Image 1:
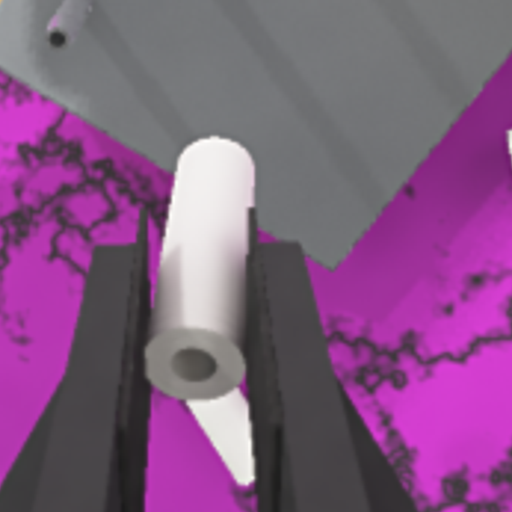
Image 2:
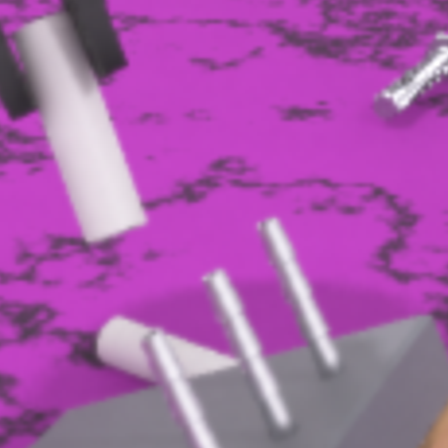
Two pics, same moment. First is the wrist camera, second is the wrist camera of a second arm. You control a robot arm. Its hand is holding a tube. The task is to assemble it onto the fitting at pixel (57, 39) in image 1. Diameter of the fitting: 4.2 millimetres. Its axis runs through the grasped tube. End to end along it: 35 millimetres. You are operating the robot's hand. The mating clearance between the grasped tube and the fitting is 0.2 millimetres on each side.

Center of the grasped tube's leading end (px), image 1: (216, 169)
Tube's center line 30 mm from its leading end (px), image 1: (197, 330)
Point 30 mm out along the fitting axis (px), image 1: (13, 113)
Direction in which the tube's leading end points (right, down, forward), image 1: [0.09, -0.52, 0.85]
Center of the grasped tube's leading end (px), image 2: (117, 233)
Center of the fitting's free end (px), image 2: (266, 222)
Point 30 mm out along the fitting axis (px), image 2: (184, 35)
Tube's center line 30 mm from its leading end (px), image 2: (51, 53)
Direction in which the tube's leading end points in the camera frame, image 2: [0.35, 0.94, 0.07]
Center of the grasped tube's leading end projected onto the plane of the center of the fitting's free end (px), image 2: (131, 263)
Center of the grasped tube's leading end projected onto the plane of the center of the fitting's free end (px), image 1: (215, 154)
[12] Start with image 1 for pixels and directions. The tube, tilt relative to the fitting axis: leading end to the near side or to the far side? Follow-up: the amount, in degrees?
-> Near side, 12 deg
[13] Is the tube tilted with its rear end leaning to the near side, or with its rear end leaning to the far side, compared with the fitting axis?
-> Far side
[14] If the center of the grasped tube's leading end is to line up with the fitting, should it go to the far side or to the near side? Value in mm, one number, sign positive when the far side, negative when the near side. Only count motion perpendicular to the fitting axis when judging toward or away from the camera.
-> -11.8
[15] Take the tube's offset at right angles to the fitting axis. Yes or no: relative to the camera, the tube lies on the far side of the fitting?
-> Yes
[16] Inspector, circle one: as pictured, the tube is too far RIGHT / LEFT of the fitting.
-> Right
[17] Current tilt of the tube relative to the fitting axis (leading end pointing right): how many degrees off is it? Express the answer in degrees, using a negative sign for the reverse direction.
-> 3
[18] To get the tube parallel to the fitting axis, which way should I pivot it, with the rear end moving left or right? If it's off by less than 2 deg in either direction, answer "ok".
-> Right
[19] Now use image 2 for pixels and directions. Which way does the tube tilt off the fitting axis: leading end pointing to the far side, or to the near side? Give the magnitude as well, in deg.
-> Near side, 11 deg
